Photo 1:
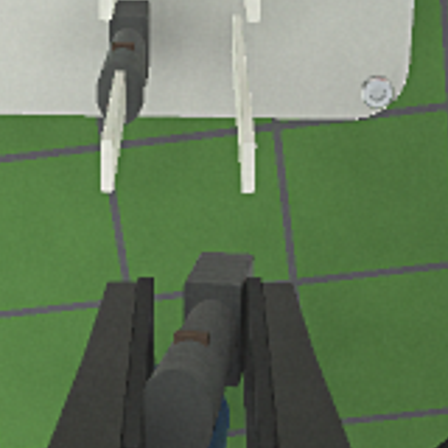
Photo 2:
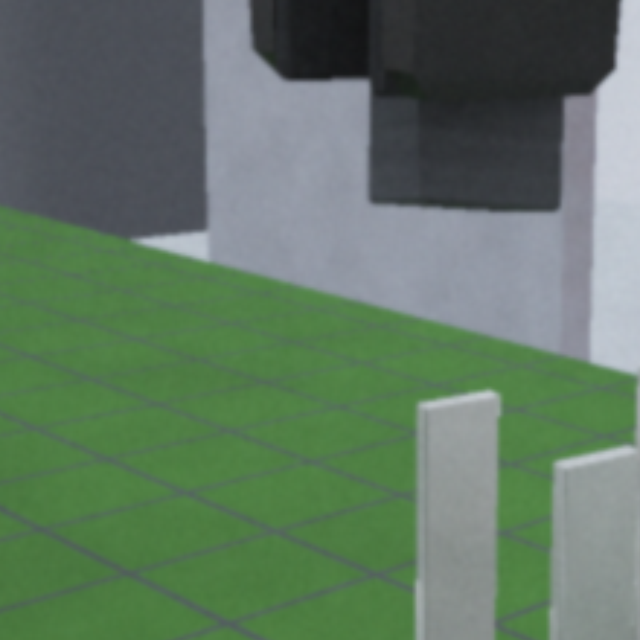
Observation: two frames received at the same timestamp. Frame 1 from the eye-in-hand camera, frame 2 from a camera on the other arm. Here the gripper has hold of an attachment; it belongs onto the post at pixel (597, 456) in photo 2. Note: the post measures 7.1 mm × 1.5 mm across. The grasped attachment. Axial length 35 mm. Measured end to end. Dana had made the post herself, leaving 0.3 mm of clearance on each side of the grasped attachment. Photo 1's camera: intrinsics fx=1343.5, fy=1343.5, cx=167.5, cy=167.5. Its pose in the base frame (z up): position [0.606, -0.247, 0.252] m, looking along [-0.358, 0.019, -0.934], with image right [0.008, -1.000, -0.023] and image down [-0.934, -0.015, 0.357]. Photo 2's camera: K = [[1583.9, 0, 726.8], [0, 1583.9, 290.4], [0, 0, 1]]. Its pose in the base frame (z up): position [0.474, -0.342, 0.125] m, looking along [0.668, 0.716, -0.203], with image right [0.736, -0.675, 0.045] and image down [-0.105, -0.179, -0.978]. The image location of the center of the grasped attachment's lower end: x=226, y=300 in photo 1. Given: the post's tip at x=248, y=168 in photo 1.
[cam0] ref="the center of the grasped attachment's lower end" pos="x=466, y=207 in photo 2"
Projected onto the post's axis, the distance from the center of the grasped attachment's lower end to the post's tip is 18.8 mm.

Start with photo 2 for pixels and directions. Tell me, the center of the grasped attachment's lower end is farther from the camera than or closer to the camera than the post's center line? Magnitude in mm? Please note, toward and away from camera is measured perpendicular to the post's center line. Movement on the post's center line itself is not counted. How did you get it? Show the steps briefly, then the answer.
Photo 2: leading end at x=466, y=207, post at x=597, y=456
Photo 1: leading end at x=226, y=300, post at x=248, y=168
Let g be the gap along the axis, d the offset away from photo 2's camera, and s the offset to the right in photo 2
s ≈ -9.6 mm
In photo 2 it looks 16.8 mm out along the axis: 0.95 g + 0.31 d + 0.01 s = 16.8
In photo 1 it looks 15.4 mm out along the axis: 0.36 g - 0.63 d - 0.69 s = 15.4
Solving: g = 18.8 mm, d = -3.2 mm
Answer: 3.2 mm closer
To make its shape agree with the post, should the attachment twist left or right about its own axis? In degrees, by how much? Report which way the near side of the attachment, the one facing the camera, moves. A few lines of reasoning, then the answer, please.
Across its leading end, its midline runs from x=390, y=203 to x=536, y=212
Matched to the post, that would run from x=389, y=203 to x=537, y=212
So it's rolled about 1° right
Answer: 1° left
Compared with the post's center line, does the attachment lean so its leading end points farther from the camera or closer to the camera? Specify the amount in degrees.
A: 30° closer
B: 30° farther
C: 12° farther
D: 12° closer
D
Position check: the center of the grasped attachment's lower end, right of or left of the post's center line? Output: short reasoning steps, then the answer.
Leading end at x=466, y=207, post at x=597, y=456
Gap along the axis ≈ 18.8 mm
Pushed straight on, it lands at x=463, y=470
Its miss has a component of 133.9 px left
Scale that way ≈ 13.95 px/mm
Offset = 133.9 / 13.95 = 9.6 mm
Answer: left
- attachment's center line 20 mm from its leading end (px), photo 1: x=199, y=362
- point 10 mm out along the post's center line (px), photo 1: x=251, y=197
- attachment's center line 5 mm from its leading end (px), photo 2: x=468, y=134
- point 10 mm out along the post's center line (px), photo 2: x=601, y=324
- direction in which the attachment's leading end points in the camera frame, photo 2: [-0.03, 1.00, 0.00]
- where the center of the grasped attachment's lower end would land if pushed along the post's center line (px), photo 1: x=224, y=236
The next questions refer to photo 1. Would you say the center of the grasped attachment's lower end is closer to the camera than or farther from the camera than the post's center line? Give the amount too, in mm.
9.4 mm farther
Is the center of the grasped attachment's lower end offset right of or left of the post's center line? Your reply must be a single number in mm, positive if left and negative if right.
3.8
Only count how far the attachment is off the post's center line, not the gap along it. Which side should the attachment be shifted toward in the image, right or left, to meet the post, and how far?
Right, 3.8 mm
